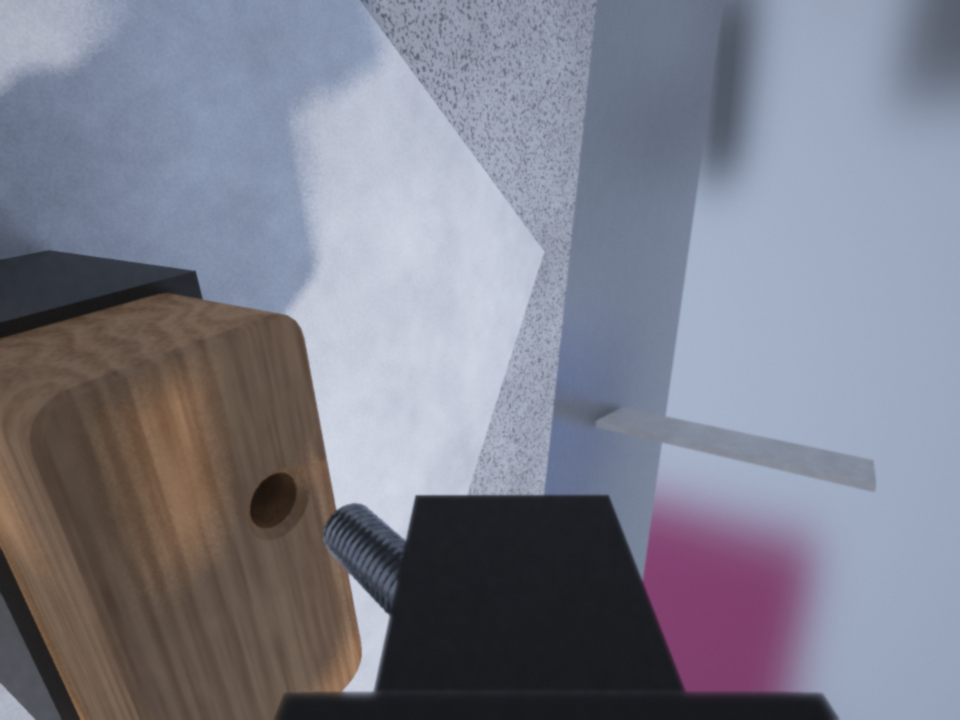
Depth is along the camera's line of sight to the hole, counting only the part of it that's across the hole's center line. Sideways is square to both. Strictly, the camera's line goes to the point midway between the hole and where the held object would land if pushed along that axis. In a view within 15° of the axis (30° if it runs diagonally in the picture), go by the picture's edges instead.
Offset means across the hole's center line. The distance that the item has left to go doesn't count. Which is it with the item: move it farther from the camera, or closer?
Move it closer to the camera, 3.0 mm.
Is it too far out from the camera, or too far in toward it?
Too far out from the camera, 3.0 mm.
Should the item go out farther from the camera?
No
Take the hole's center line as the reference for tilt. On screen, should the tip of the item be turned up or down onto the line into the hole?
down
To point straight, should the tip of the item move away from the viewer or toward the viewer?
toward
